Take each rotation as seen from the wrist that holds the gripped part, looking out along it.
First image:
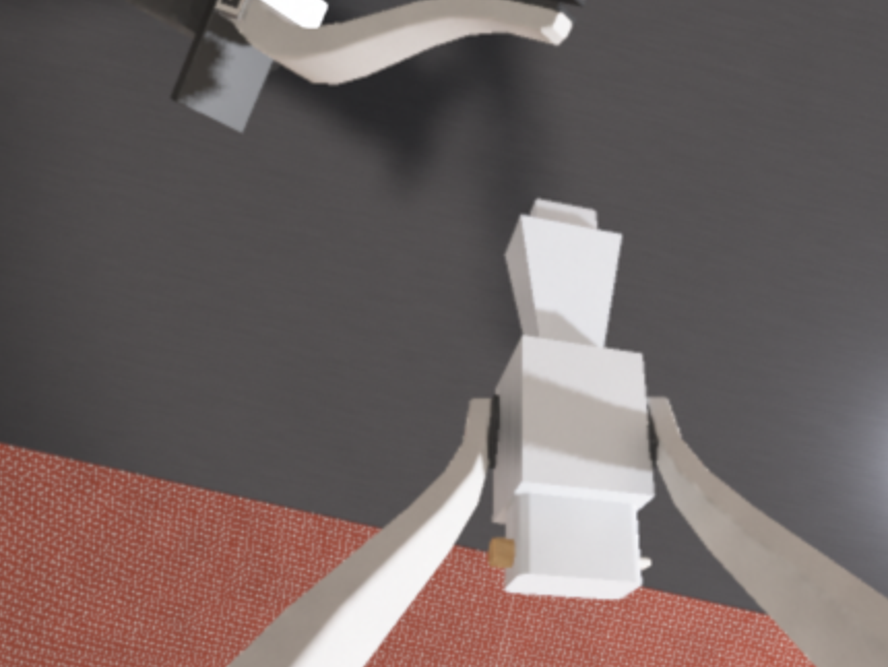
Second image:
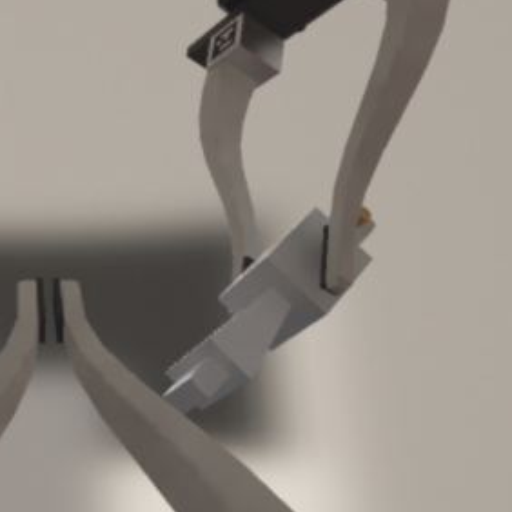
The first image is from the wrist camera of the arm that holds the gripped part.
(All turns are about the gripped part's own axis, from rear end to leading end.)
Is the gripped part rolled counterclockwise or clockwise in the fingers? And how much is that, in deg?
clockwise, 17 deg
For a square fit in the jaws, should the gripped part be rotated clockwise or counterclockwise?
counterclockwise
